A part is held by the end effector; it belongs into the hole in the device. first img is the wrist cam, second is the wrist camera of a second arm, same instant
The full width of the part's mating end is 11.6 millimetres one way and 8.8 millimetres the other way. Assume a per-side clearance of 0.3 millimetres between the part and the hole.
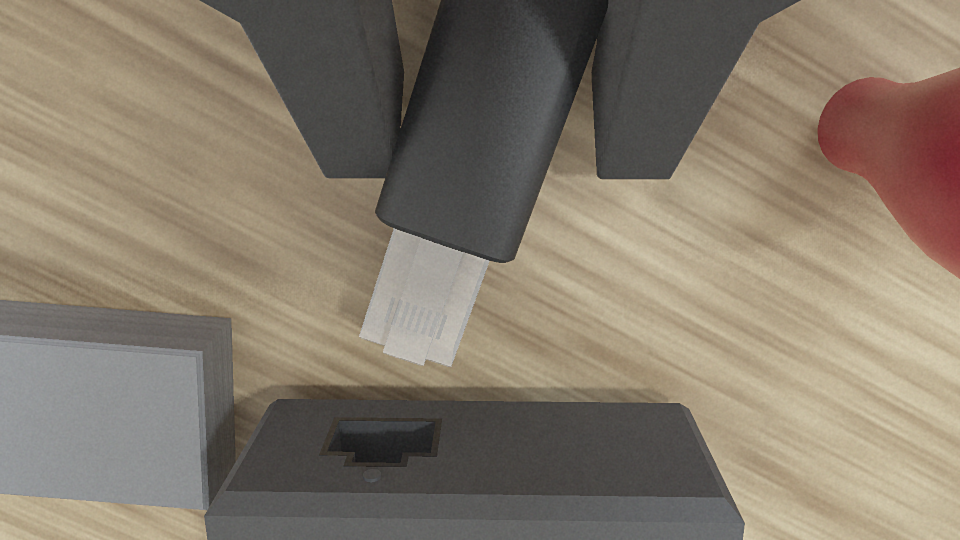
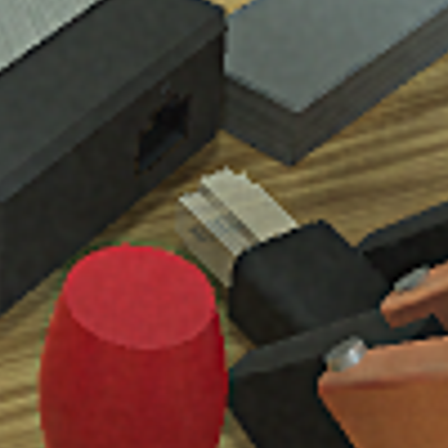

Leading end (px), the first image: [407, 343]
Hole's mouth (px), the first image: [383, 436]
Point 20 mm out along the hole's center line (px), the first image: [376, 281]
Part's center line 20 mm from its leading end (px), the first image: [459, 192]
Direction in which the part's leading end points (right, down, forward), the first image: [-0.33, 0.91, 0.26]
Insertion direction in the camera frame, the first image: [0.00, 0.95, 0.32]
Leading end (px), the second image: [208, 201]
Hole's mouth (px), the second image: [162, 136]
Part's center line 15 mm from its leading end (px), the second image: [274, 267]
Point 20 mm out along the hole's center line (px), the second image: [281, 195]
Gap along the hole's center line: 10.1 mm
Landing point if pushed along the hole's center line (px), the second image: [149, 171]
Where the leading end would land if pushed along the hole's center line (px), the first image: [410, 416]
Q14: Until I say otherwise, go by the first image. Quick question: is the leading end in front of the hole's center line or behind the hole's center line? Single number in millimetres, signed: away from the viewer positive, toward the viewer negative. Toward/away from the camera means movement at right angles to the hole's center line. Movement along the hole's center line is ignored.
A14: 4.5
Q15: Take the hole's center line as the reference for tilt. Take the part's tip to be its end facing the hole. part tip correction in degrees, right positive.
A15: 19
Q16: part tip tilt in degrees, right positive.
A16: -19
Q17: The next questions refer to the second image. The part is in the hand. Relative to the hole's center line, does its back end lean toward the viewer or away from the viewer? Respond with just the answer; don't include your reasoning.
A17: Toward
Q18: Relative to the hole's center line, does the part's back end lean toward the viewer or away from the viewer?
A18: Toward
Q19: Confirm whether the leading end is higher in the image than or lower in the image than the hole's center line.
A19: Lower
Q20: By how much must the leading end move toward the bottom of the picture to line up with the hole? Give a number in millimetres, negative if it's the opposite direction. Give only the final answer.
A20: -5.5
